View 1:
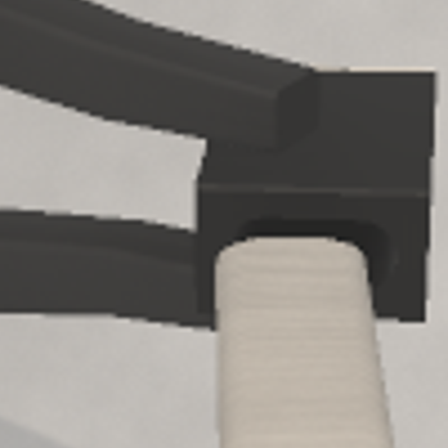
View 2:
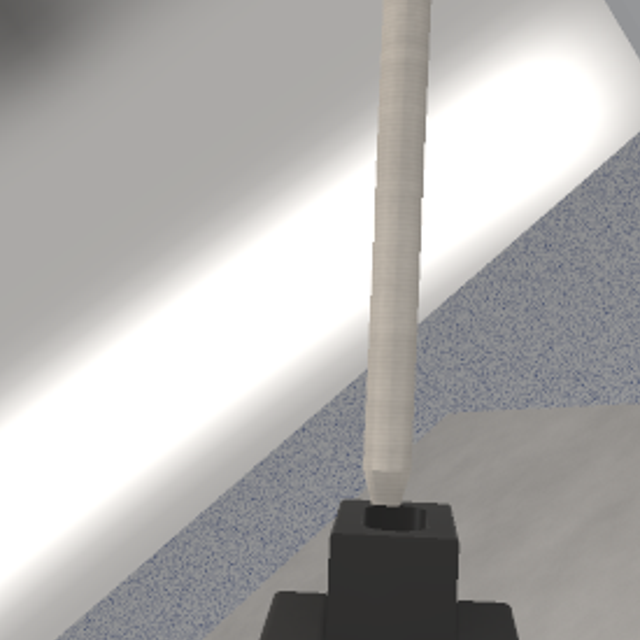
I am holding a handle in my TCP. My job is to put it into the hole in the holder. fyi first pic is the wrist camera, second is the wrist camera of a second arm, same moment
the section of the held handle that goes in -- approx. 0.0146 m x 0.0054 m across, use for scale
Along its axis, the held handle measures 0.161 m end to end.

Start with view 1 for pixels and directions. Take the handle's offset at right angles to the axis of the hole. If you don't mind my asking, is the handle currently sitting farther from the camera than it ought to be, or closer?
closer
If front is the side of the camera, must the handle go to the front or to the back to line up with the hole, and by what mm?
To the back, 0.8 mm.
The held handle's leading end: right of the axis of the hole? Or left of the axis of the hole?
Left
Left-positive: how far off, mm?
2.2 mm
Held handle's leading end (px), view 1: x=289, y=252
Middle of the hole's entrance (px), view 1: x=311, y=255
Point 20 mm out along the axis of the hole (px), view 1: x=297, y=341
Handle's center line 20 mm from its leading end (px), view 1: x=296, y=339
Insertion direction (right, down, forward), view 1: [0.11, -0.50, 0.86]
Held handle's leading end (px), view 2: x=386, y=503
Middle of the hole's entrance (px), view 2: x=395, y=517
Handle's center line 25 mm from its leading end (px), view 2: x=395, y=288
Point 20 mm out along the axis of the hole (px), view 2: x=402, y=348
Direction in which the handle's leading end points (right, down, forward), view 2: [-0.04, 1.00, -0.02]
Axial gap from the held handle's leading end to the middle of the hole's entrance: 2.0 mm
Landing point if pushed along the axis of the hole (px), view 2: x=385, y=520
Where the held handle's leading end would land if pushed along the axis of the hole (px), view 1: x=290, y=244
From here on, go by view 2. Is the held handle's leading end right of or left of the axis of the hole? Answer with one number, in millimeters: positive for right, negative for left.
-1.1
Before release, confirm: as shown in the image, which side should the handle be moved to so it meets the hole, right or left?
Right
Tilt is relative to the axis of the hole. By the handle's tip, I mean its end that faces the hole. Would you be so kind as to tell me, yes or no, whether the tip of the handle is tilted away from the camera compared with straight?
No
